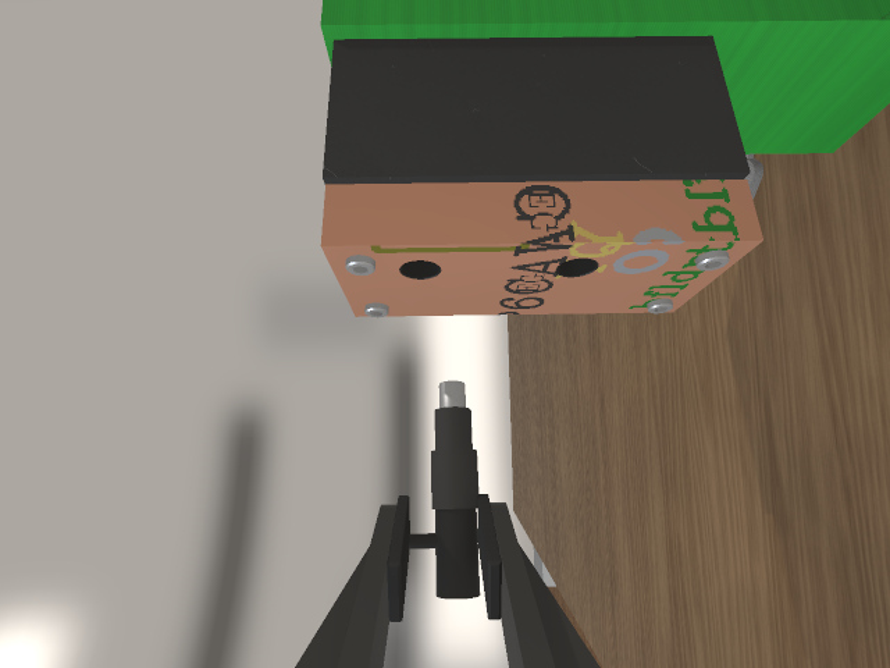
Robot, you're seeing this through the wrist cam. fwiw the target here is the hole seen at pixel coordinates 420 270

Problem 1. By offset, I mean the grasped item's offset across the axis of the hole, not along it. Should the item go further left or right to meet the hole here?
left
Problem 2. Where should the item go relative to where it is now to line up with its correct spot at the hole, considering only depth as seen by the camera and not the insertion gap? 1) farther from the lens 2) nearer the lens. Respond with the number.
2
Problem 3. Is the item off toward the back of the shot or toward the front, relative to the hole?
Toward the back
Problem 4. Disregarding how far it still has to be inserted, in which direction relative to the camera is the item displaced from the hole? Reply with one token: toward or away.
away
